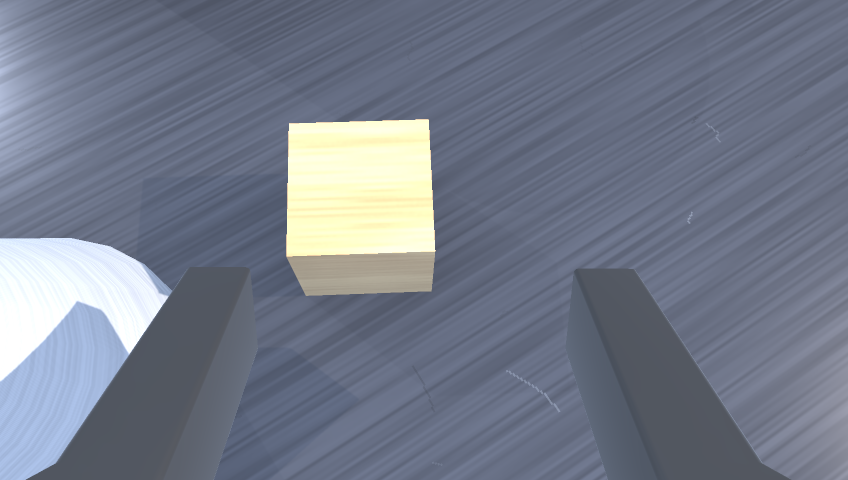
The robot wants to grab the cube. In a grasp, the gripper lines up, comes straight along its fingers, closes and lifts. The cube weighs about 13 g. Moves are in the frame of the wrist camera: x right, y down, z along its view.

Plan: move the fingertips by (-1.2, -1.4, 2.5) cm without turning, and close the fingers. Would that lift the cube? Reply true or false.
true

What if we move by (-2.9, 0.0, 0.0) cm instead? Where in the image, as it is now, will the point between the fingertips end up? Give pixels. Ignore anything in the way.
(230, 310)

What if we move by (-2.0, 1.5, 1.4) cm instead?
(304, 385)

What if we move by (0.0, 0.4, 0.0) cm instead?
(412, 338)

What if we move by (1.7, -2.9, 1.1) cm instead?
(508, 139)

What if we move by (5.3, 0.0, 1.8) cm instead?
(696, 301)

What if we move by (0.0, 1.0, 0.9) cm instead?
(413, 364)
